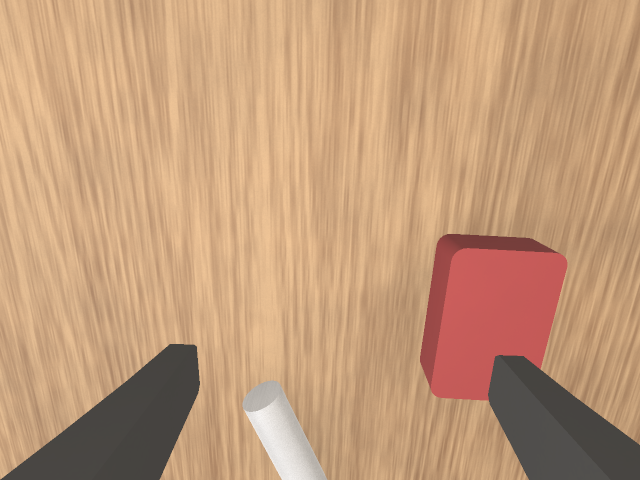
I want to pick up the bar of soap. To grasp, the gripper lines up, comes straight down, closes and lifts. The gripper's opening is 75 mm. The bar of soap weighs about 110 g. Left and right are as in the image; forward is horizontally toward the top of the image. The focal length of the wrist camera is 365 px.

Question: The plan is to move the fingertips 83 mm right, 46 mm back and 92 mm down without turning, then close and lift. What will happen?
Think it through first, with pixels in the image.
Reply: Open fingertips: (422, 334) and (565, 339)
Their height above the table: 30 mm
Way in: clear.
Between the pads: nothing. They close 4 mm short of it.
Answer: The fingers miss it, and close on air.
